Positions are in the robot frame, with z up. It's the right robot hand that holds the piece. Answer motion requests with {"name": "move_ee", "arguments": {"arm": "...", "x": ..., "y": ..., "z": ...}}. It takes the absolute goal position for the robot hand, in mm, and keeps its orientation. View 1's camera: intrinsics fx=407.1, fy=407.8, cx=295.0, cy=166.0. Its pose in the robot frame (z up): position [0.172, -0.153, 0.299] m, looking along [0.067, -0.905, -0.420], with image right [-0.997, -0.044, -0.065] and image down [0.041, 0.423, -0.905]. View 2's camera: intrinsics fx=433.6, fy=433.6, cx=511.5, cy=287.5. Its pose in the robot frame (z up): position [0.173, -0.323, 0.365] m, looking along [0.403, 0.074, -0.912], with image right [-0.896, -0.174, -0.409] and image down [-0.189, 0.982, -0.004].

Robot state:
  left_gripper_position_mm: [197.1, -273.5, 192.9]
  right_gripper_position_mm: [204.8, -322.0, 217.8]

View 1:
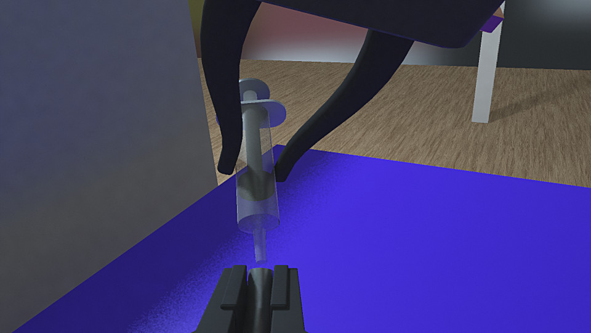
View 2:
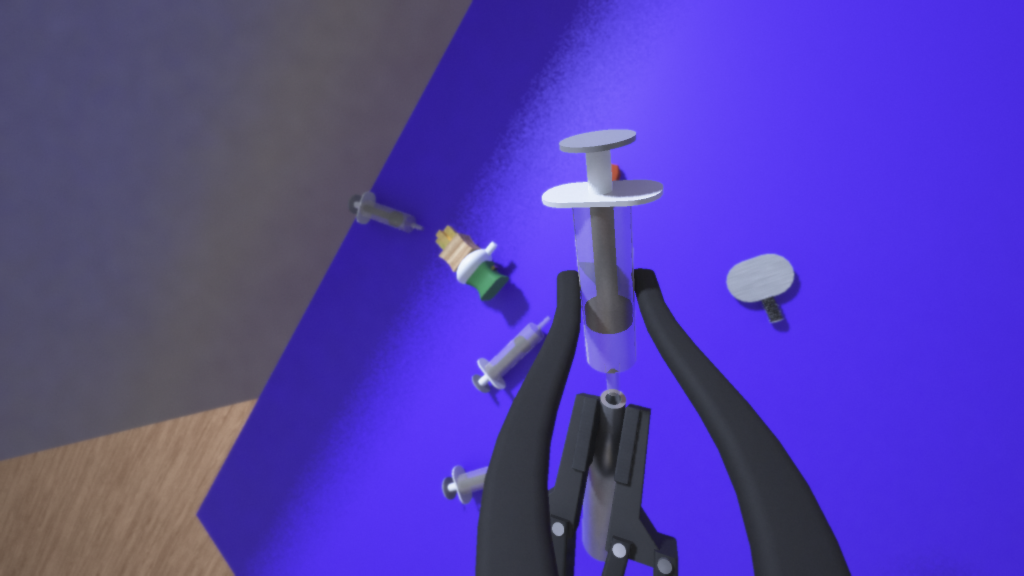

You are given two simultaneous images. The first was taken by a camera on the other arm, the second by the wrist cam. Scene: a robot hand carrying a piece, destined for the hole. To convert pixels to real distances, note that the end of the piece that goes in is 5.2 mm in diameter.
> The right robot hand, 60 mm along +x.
{"name": "move_ee", "arguments": {"arm": "right", "x": 264.8, "y": -322.0, "z": 217.8}}
